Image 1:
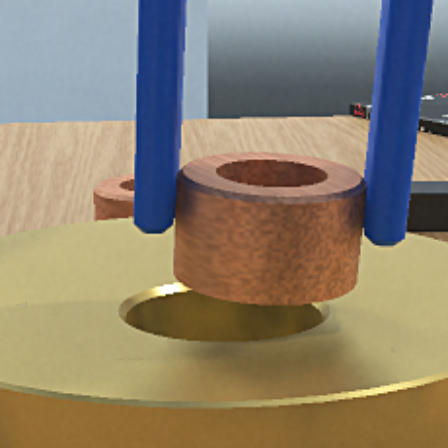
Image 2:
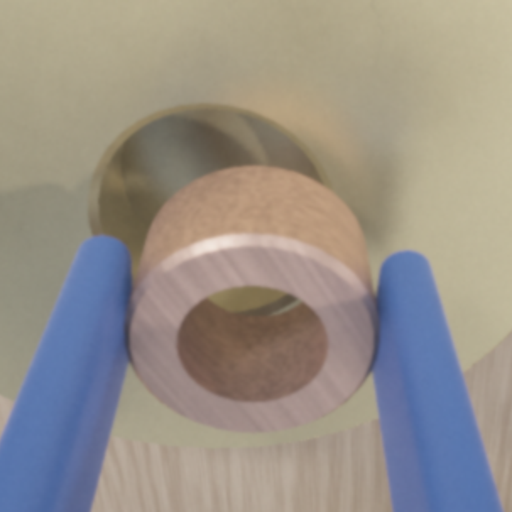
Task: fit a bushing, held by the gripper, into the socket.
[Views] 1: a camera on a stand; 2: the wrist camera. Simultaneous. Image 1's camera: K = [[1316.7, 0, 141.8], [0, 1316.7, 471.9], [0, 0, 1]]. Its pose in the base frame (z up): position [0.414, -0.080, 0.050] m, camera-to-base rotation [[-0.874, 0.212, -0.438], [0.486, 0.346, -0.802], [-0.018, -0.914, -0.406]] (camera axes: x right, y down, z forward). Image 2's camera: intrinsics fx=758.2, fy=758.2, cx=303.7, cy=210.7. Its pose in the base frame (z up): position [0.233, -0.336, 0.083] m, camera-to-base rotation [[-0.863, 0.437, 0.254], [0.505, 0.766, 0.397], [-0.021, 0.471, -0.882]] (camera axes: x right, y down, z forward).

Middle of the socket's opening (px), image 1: x=223, y=308
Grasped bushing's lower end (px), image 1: x=264, y=274
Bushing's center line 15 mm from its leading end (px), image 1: x=270, y=197
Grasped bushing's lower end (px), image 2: x=256, y=264
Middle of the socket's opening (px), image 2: x=213, y=222
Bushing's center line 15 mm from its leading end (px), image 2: x=253, y=325
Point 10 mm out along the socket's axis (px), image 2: x=204, y=253
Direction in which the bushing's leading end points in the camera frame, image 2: [-0.03, -0.51, 0.86]
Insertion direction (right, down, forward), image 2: [0.02, -0.47, 0.88]
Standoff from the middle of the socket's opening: 7.8 mm
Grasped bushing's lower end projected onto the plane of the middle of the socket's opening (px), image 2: x=260, y=240
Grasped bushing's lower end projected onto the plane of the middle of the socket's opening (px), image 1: x=263, y=313
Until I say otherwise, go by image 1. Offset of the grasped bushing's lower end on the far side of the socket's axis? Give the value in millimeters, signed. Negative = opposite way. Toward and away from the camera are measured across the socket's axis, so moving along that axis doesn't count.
-2.9
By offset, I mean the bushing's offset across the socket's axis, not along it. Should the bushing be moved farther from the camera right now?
Yes
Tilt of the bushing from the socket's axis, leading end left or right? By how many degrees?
Left, 3 degrees
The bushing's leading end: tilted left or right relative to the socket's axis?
Left
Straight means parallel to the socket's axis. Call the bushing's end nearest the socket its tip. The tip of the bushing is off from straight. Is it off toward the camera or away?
away
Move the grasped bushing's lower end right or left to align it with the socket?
Left
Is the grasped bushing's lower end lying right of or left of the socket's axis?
Right
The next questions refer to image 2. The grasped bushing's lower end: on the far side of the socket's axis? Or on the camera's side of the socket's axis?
Far side
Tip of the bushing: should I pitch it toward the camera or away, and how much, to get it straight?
Away, 2°
